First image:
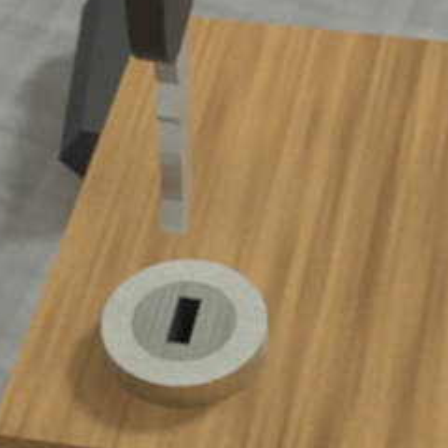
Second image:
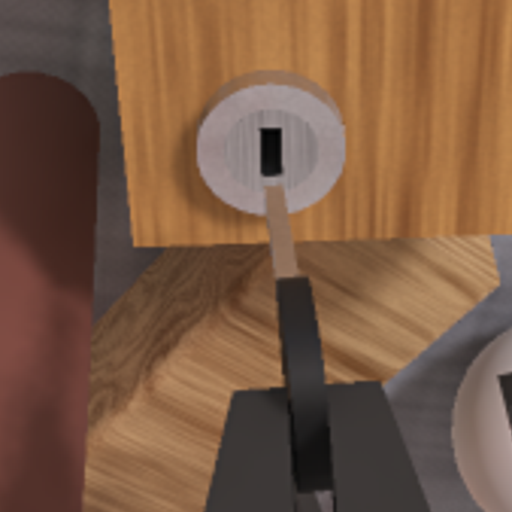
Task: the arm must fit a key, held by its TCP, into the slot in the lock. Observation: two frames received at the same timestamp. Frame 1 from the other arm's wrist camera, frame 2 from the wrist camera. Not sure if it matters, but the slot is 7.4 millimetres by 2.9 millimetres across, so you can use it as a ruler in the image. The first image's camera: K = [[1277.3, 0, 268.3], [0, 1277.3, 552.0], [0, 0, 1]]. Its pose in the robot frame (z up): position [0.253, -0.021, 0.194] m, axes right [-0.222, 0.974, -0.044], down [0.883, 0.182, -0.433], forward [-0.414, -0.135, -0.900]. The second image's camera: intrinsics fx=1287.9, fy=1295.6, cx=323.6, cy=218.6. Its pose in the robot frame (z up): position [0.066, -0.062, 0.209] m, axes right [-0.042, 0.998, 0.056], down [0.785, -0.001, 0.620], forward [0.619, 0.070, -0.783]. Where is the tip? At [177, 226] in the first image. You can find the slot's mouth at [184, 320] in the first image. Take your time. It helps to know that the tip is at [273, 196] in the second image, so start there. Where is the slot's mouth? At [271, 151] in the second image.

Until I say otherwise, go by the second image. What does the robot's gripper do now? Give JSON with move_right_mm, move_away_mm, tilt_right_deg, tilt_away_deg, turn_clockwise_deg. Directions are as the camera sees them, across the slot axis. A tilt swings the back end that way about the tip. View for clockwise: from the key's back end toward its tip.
{"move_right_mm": 0.0, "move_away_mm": 1.5, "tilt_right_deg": -4, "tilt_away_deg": 0, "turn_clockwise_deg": 2}
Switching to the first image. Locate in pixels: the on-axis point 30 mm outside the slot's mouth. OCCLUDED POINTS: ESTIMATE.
[159, 119]
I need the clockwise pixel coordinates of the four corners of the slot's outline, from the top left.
[179, 296], [202, 299], [189, 345], [165, 342]
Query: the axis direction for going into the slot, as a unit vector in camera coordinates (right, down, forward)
[0.03, 0.52, 0.85]
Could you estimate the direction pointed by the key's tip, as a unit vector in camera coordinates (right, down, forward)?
[-0.03, 0.51, 0.86]
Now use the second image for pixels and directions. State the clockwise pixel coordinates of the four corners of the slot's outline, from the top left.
[259, 127], [281, 127], [282, 175], [261, 176]
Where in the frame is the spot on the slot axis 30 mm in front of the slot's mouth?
[276, 282]
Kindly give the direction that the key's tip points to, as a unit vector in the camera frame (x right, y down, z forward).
[-0.12, -0.54, 0.83]
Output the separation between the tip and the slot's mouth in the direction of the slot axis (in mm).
13.9
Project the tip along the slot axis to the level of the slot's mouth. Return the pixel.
[271, 141]
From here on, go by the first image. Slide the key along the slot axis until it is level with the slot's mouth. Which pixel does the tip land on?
[186, 311]
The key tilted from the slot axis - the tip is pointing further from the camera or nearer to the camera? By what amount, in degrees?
1° further
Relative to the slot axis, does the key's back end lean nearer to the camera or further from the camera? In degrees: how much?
1° nearer
